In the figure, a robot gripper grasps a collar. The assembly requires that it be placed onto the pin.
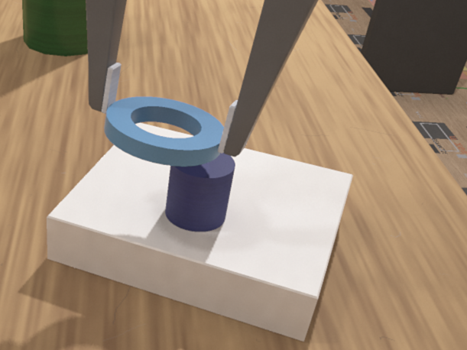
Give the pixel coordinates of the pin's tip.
(203, 161)
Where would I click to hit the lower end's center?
(162, 137)
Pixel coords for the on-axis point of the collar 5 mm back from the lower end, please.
(165, 125)
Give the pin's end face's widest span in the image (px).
64
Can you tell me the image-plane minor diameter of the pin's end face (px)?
32
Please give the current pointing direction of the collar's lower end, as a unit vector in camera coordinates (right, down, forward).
[-0.15, 0.80, 0.58]
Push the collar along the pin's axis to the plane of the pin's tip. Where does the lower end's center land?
(160, 164)
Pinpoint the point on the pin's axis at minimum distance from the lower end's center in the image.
(207, 134)
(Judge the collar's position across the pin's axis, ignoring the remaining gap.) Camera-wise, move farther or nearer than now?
Farther
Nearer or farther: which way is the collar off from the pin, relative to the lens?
Nearer
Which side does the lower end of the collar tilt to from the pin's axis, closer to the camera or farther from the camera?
closer
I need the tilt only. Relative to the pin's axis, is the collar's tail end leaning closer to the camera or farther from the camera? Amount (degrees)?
3° farther
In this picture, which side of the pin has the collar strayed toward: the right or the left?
It has strayed toward the left.
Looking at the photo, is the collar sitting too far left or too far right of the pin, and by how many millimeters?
Too far left, 16.6 mm
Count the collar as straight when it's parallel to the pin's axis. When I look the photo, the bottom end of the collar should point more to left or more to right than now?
right
